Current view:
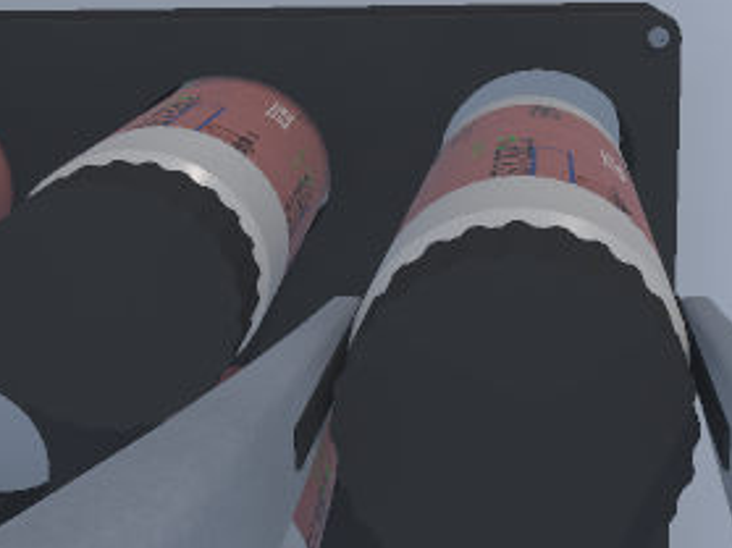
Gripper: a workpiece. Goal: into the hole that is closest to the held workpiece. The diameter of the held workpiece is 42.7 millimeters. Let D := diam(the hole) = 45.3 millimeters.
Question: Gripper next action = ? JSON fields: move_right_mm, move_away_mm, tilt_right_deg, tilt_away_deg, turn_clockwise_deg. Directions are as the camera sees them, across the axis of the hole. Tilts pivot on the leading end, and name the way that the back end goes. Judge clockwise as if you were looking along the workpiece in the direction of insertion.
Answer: {"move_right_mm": 2.7, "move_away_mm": -1.0, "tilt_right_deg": 4, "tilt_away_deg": 4, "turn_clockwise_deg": 0}
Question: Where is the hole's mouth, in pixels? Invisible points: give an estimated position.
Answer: [537, 166]
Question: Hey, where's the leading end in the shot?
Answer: [530, 191]
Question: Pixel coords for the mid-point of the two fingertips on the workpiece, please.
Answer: [521, 309]
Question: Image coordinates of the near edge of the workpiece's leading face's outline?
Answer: [512, 105]
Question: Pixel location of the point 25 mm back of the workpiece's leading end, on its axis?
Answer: [528, 225]
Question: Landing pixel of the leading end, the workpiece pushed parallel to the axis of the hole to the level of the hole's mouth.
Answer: [526, 172]
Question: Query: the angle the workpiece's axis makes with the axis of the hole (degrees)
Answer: 5
